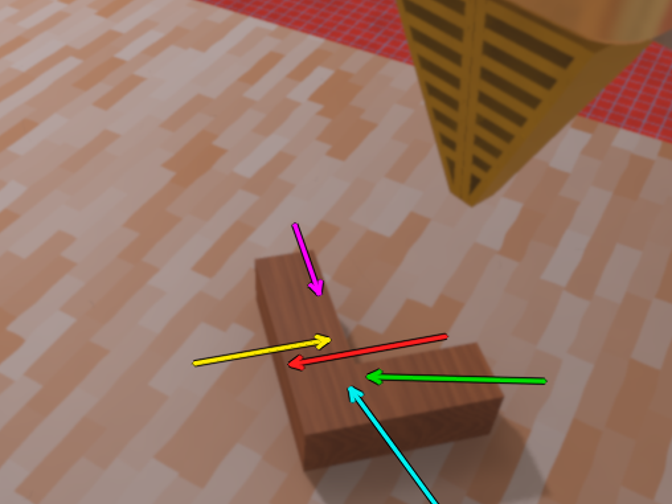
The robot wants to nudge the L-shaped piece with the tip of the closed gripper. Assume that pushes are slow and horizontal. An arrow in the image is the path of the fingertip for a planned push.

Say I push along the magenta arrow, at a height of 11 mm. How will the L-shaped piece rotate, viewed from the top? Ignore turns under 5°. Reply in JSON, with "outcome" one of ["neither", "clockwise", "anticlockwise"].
{"outcome": "neither"}
